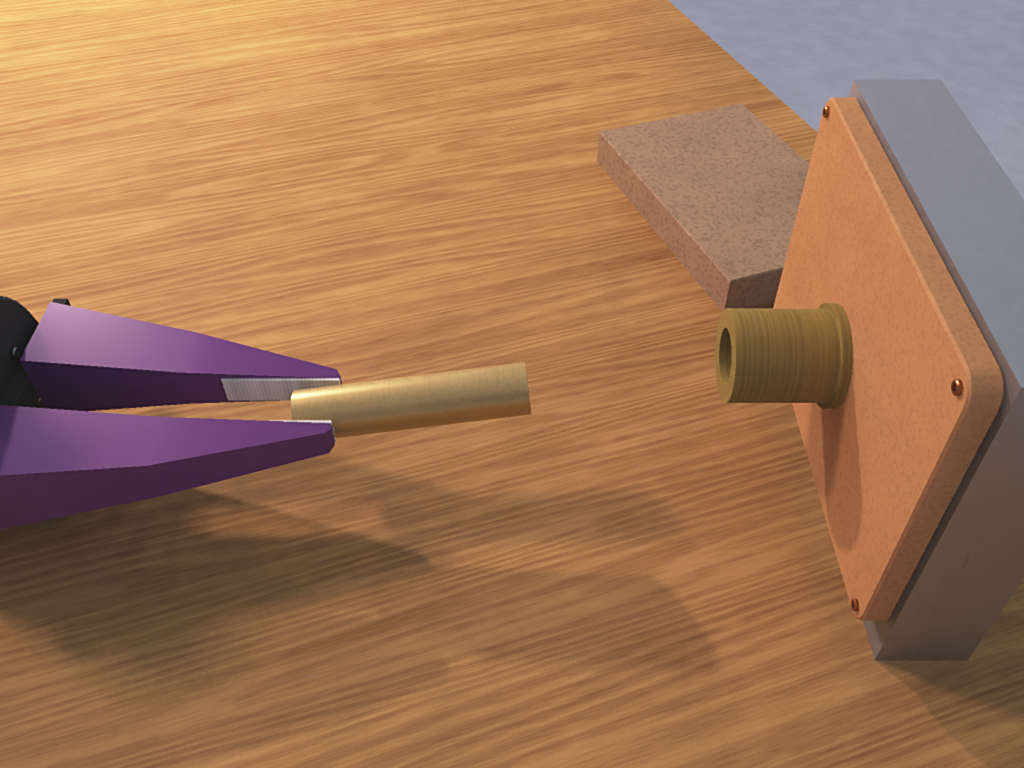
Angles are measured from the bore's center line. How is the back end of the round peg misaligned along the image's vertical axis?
Tilted down

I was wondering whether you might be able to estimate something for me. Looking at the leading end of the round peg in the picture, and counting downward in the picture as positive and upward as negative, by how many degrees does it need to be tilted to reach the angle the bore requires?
+7°

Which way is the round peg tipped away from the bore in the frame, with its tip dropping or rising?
rising

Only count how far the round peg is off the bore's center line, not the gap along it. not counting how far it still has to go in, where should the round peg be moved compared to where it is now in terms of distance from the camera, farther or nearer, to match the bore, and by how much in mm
nearer, 10 mm

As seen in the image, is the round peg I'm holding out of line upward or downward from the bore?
downward

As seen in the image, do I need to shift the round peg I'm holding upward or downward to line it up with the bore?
upward
